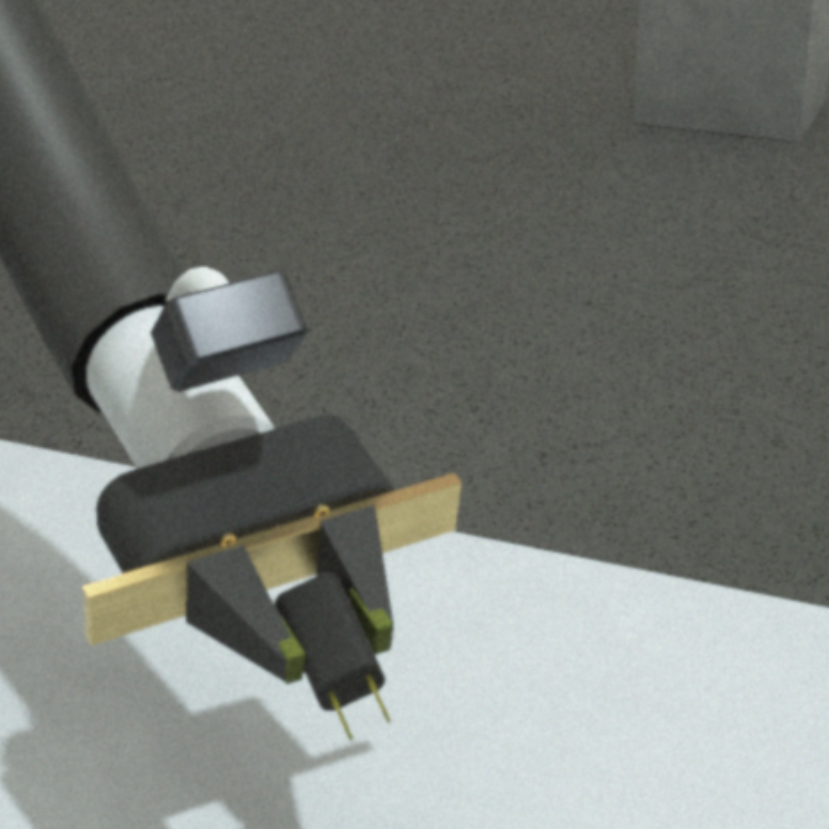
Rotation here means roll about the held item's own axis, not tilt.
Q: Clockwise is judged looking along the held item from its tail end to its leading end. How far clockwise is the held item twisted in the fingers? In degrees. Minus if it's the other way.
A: 19.8
